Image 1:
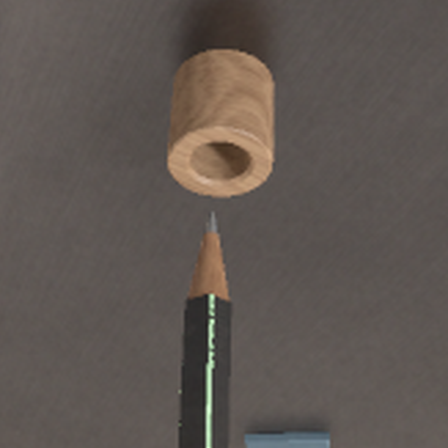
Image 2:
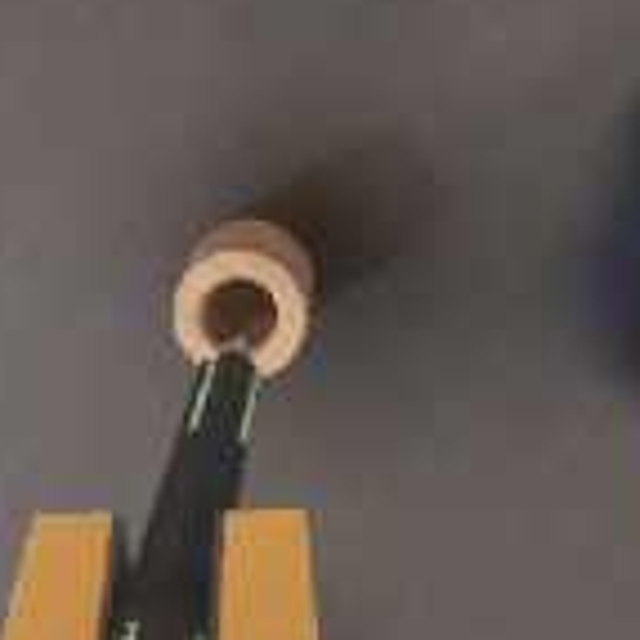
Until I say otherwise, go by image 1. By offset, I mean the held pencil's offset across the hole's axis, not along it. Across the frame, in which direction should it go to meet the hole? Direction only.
right
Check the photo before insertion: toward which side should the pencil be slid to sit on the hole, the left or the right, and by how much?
The right, 1.1 mm
